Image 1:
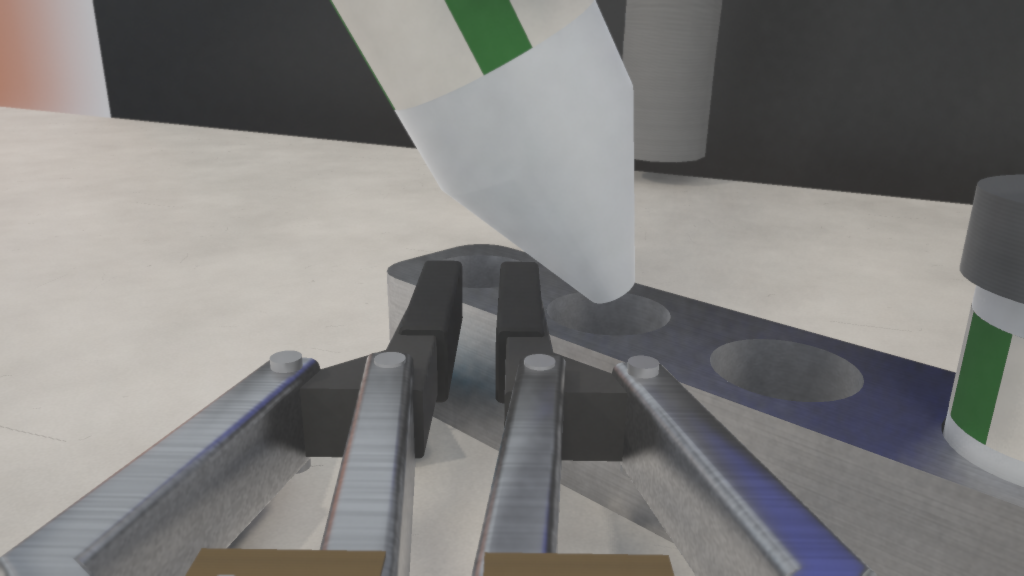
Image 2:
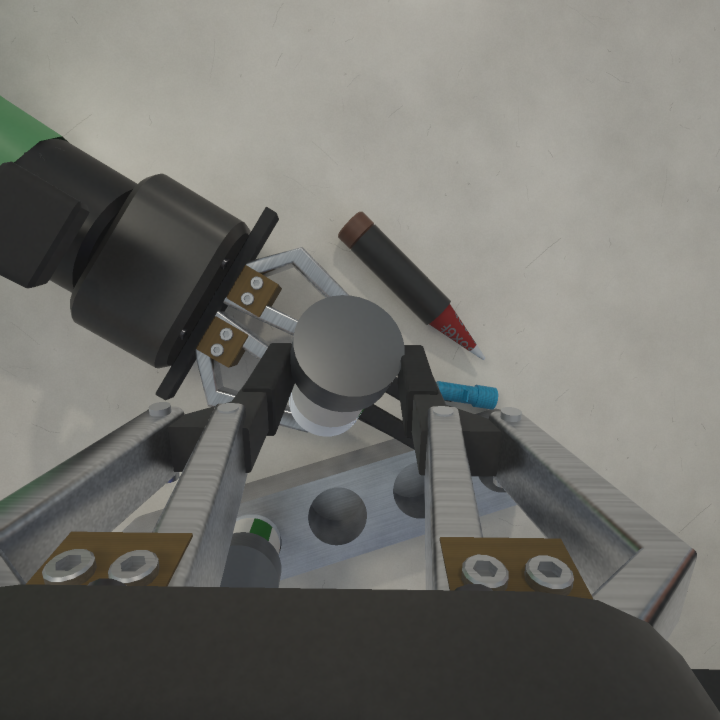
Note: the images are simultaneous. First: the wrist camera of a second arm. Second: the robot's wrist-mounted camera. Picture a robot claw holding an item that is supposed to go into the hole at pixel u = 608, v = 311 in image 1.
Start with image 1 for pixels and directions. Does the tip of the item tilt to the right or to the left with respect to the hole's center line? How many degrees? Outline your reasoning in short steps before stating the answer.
Tip at (612, 288)
30 mm back along its center line: (517, 102)
If it were straight, that would be at (624, 72)
The difference has a component of 104.1 px to the left
At about 7.7 px/mm, that's 104.1 / 7.7 = 13.5 mm
Its rear end leans asin(13.5 / 30) = 27° that way, so its tip points to the right
=> Right, 27 deg
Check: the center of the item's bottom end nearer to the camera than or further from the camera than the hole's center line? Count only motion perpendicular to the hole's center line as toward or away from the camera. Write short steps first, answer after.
Image 1: tip at (612, 288), hole at (608, 311)
Image 2: tip at (317, 421), hole at (421, 490)
Let g be the gap along the axis, d the offset away from image 1's camera, and s the offset to the right in image 1
s ≈ 0.5 mm
In image 1 it looks 3.4 mm out along the axis: 0.93 g + 0.36 d = 3.4
In image 2 it looks -47.7 mm out along the axis: 0.35 g + 0.88 d + 0.31 s = -47.7
Solving: g = 29.2 mm, d = -66.0 mm
=> Nearer
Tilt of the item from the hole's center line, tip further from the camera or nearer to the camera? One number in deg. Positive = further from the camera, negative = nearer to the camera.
11
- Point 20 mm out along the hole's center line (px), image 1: (612, 229)
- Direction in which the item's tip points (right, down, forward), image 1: [0.46, 0.80, 0.39]
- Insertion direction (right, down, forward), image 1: [-0.01, 0.94, 0.33]
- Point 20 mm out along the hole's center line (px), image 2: (430, 503)
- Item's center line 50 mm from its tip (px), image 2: (336, 376)
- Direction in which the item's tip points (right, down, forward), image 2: [-0.22, 0.42, 0.88]
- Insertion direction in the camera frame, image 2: [-0.09, -0.05, 0.99]
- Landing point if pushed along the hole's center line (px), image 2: (317, 411)
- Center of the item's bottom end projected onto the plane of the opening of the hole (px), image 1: (602, 460)
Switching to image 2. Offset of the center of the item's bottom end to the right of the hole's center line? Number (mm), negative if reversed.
-51.7
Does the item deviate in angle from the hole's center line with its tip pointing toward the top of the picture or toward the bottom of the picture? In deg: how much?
Down, 27 deg
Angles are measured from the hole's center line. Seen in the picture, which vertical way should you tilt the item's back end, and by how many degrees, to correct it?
Down, 27°
